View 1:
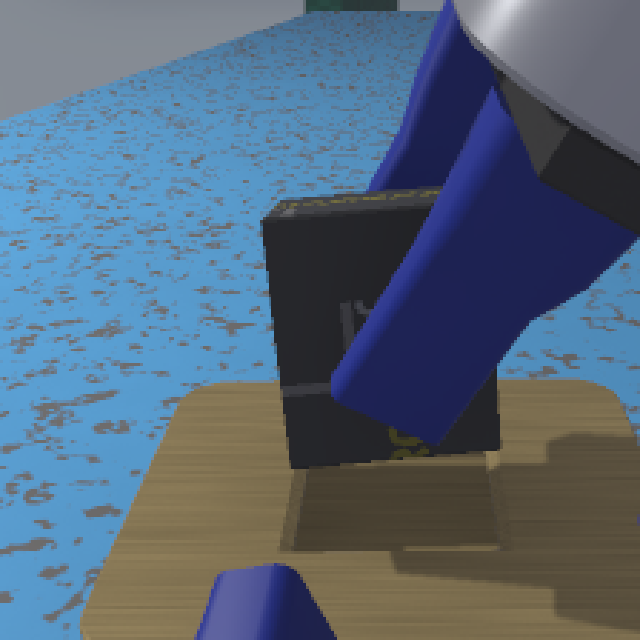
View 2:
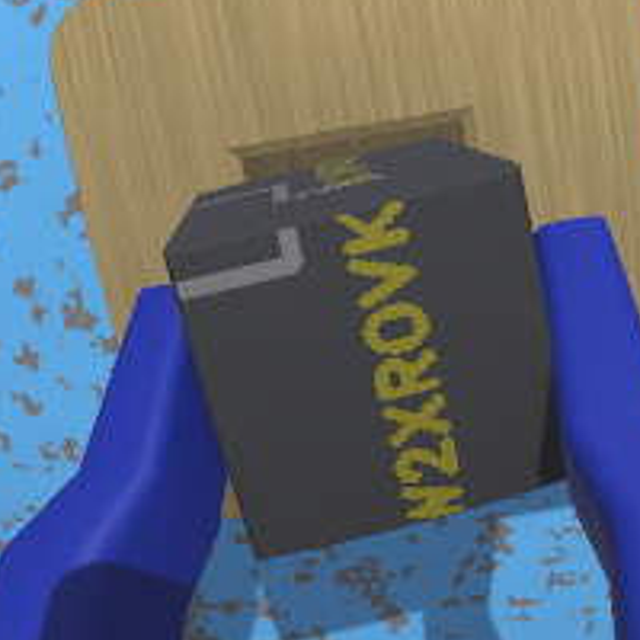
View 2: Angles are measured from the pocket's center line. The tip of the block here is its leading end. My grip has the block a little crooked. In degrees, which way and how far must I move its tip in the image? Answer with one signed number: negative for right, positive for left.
-8°

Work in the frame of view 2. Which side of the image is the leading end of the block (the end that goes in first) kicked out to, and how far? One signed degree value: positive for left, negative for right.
8°

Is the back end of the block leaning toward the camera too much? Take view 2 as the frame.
Yes

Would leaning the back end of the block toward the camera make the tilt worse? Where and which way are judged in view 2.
Yes

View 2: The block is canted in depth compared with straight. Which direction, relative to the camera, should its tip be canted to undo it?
Toward the camera

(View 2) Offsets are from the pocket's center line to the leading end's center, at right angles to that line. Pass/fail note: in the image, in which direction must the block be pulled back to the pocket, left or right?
Right

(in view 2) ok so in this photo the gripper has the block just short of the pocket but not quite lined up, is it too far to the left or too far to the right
too far to the left

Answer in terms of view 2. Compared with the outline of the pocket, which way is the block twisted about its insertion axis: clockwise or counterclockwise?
It's twisted counterclockwise.

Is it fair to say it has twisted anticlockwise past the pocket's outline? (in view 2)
Yes
